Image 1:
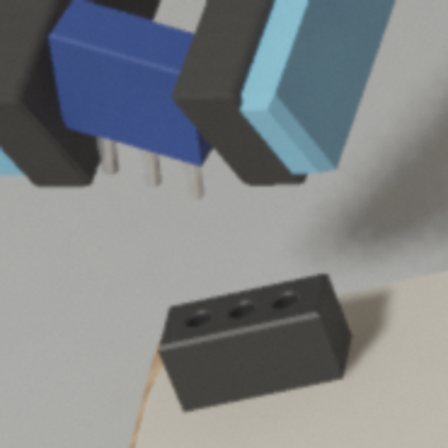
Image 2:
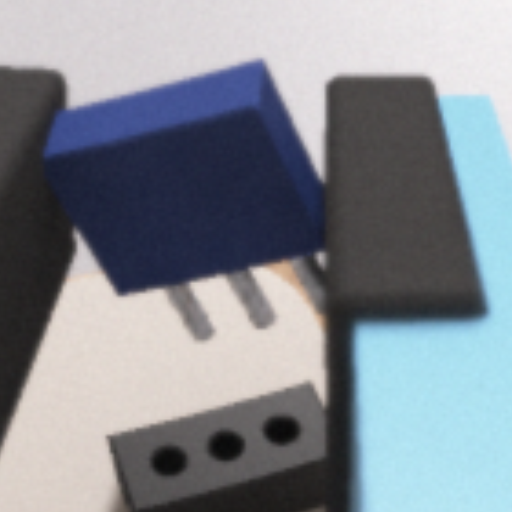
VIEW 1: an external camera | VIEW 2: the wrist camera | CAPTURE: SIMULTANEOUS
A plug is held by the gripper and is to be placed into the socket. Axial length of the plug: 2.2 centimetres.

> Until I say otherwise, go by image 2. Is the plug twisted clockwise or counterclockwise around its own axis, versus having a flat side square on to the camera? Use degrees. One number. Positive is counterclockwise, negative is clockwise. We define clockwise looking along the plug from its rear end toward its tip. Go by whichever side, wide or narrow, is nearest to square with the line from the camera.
-23
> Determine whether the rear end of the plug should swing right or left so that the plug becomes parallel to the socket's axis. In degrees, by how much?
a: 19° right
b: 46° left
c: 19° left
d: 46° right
a
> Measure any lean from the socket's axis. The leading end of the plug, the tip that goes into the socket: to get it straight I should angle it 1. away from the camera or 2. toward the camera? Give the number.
1
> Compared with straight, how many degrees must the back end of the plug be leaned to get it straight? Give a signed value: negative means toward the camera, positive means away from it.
-11°
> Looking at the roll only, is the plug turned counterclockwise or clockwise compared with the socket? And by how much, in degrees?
21° clockwise
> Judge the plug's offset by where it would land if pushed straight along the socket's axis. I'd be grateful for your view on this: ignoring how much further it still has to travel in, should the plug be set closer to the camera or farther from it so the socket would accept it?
closer
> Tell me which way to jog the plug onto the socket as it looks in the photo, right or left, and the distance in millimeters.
Left, 3.9 millimeters
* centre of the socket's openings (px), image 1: (241, 309)
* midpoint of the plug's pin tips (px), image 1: (153, 180)
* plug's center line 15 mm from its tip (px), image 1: (138, 82)
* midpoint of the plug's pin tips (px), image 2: (264, 320)
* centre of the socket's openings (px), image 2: (225, 445)
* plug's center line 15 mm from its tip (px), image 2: (187, 181)
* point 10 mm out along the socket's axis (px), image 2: (219, 386)
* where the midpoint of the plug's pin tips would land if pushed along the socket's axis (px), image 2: (270, 434)
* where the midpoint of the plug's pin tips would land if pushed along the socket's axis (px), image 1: (208, 315)
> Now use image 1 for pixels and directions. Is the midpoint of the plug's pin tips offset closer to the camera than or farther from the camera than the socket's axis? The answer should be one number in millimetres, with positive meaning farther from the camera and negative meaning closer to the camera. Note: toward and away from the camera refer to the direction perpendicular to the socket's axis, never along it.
1.5
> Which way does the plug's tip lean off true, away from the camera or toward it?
Away
